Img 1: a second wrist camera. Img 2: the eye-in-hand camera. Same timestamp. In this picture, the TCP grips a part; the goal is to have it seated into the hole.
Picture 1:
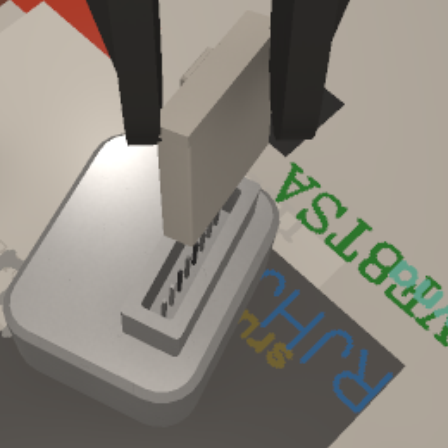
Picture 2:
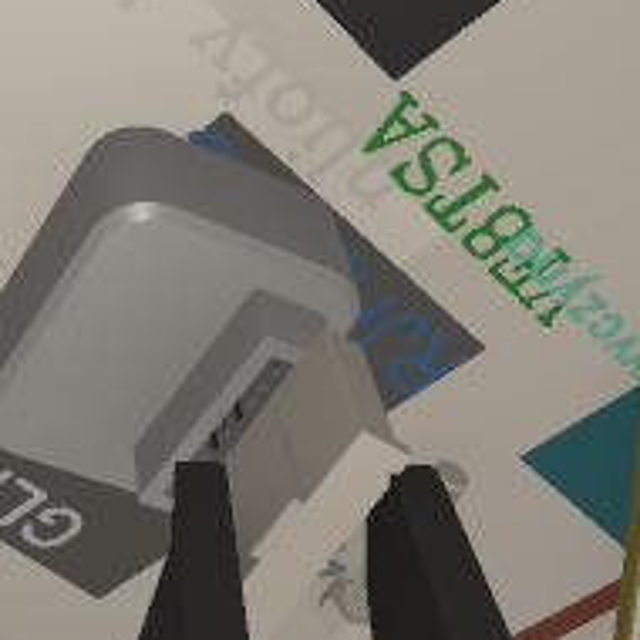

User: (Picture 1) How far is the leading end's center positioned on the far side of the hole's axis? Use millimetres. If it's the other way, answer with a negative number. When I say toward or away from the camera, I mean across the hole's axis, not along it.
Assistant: 8.6
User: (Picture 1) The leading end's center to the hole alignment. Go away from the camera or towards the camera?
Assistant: towards
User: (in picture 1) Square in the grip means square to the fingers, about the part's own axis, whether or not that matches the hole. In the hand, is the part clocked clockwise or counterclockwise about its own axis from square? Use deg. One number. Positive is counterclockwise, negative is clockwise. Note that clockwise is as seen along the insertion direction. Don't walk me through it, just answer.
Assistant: -30.8
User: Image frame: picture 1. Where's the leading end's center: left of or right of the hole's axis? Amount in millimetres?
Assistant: right, 2.9 mm
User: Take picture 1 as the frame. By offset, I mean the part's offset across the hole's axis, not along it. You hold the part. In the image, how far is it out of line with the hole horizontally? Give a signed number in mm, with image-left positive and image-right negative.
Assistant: -2.9 mm
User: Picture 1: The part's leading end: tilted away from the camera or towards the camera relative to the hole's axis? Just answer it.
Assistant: towards
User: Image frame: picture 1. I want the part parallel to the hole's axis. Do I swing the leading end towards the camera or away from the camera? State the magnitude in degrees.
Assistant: away, 13.5 deg
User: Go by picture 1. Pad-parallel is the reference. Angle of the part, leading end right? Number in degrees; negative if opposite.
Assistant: 0.0
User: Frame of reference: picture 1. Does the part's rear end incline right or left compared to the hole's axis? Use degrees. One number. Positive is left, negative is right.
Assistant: 5.6
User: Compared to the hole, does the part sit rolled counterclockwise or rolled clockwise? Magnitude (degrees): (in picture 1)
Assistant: clockwise, 3.5 deg
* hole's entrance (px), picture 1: (192, 246)
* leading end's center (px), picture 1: (218, 187)
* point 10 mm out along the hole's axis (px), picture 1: (196, 217)
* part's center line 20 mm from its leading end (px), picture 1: (219, 88)
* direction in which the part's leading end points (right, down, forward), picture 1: [0.04, 0.56, 0.83]
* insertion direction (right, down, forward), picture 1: [-0.03, 0.34, 0.94]
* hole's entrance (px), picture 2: (234, 435)
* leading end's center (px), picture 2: (279, 420)
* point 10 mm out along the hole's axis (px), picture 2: (245, 497)
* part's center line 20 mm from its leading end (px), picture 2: (301, 525)
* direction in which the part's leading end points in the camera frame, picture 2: [0.01, -0.34, 0.94]
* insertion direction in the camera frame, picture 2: [-0.05, -0.56, 0.83]
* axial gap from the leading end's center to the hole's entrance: 5.4 mm
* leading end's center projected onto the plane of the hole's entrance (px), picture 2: (272, 388)
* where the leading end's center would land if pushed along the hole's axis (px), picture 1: (215, 204)
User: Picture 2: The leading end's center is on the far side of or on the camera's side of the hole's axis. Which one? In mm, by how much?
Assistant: camera's side, 7.0 mm
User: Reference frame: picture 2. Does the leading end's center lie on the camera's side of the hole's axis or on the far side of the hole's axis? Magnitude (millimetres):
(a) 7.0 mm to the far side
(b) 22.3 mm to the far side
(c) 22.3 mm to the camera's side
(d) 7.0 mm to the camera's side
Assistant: d
